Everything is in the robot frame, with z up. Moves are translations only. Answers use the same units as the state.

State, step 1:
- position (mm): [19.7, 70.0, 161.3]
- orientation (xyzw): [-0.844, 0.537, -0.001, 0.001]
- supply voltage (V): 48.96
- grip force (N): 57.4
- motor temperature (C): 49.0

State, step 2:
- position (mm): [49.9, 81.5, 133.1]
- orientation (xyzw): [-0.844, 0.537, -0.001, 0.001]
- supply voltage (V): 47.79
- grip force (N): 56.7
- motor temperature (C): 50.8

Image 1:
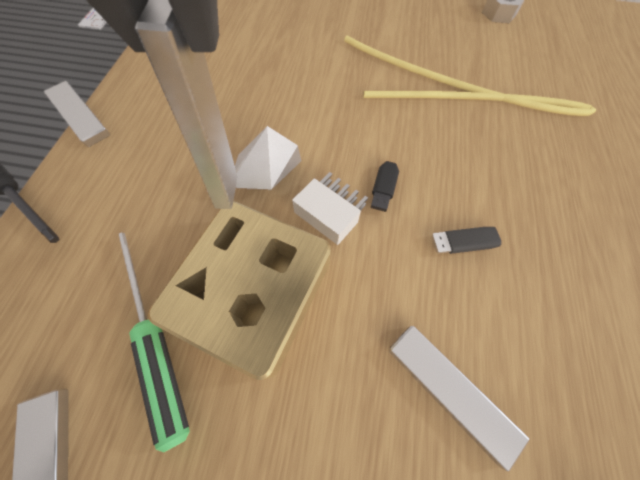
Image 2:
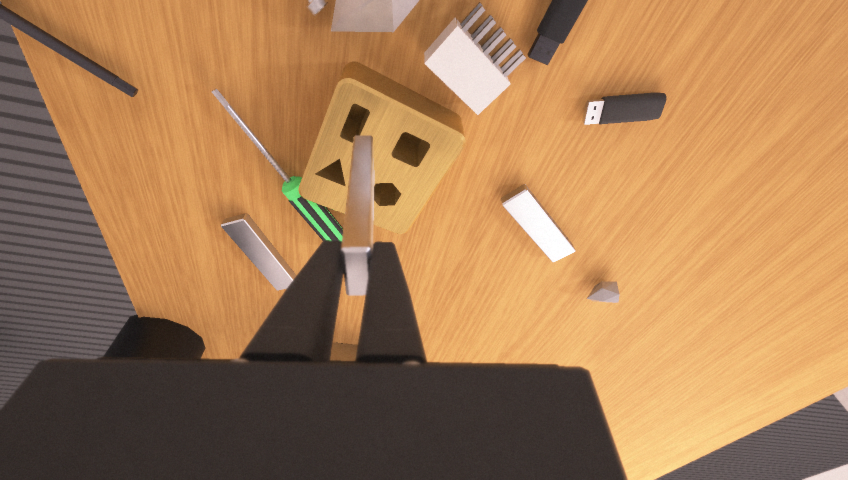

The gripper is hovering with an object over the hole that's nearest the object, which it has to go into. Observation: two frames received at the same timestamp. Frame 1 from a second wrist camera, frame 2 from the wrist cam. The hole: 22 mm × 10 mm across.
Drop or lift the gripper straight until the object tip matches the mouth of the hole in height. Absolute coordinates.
[49.9, 81.5, 94.6]
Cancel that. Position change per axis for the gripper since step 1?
[30.2, 11.5, -28.2]
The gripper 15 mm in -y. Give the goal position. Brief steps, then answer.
Now at [49.9, 81.5, 133.1]
Move by [0.0, -15.0, 0.0]
x: 49.9 + 0.0 = 49.9
y: 81.5 - 15.0 = 66.5
z: 133.1 + 0.0 = 133.1
Final answer: [49.9, 66.5, 133.1]
